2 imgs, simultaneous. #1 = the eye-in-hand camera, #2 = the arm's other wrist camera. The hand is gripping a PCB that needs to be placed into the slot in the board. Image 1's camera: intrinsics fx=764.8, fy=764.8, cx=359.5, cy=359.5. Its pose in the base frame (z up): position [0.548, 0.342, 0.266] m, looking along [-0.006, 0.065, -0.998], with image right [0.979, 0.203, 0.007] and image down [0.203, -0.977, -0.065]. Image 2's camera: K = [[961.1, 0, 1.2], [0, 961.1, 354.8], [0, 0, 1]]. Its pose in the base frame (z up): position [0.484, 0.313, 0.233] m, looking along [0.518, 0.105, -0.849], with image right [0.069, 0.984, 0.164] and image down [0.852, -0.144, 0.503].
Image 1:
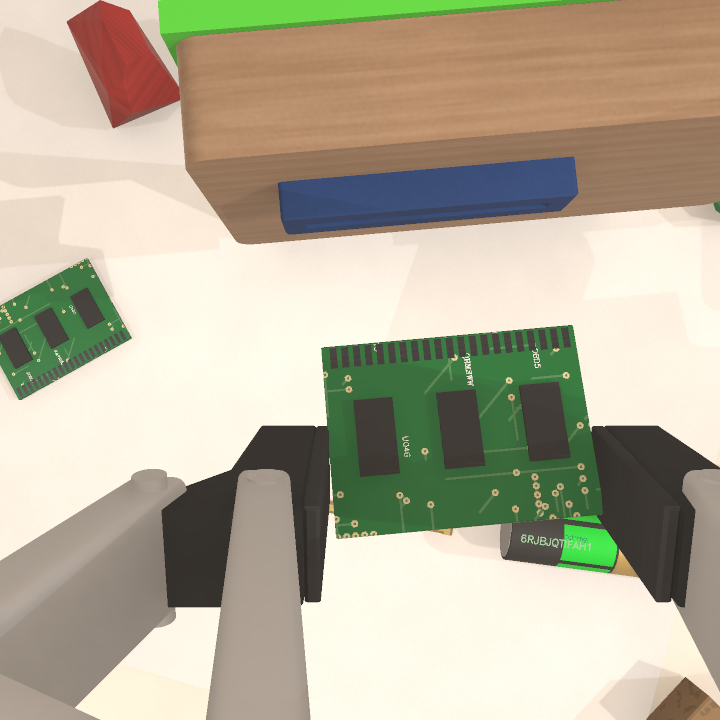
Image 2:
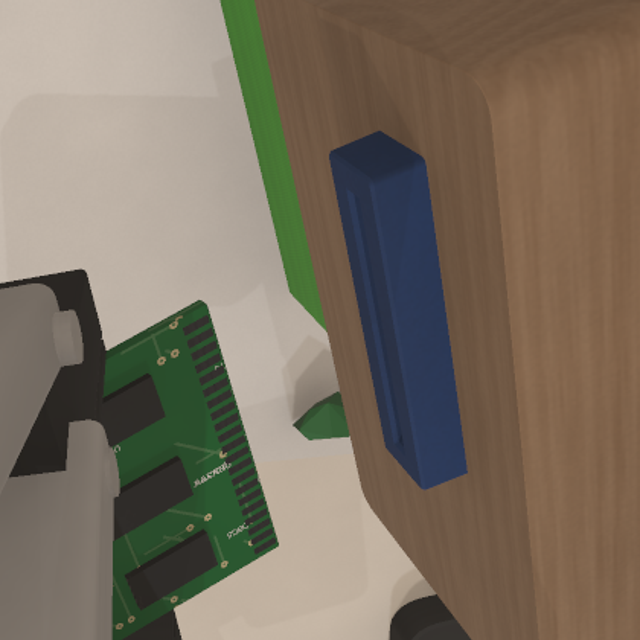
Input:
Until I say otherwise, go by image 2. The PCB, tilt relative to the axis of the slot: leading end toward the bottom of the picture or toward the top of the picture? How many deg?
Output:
7 degrees up

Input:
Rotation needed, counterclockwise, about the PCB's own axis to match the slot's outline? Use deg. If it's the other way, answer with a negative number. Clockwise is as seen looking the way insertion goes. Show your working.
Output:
Across its leading end, its midline runs from (204, 303) to (276, 541)
Matched to the slot, that would run from (205, 303) to (275, 540)
So it's rolled about 0°
Answer: 0

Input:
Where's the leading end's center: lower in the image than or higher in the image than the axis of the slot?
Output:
Lower

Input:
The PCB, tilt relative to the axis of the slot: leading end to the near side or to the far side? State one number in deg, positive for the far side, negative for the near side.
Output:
9

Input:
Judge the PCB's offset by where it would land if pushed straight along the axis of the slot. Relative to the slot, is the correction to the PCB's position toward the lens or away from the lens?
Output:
Away from the lens

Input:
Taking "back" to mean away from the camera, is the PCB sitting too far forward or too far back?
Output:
too far forward
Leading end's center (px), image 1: (446, 337)
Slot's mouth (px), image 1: (427, 215)
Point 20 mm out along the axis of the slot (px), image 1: (437, 322)
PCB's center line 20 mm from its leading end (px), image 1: (460, 451)
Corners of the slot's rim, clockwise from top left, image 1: (308, 224), (547, 203), (544, 207), (309, 227)
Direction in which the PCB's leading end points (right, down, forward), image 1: [-0.09, -0.96, 0.26]
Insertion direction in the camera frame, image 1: [-0.09, -0.99, 0.06]
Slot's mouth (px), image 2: (378, 333)
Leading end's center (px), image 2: (243, 432)
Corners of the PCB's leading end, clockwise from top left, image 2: (201, 300), (208, 305), (279, 544), (273, 537)
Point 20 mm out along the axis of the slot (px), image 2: (244, 388)
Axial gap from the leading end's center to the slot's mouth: 23.5 mm
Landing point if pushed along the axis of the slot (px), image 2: (409, 364)
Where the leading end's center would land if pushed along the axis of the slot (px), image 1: (433, 203)

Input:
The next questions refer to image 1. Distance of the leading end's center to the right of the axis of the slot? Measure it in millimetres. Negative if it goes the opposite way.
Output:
1.3
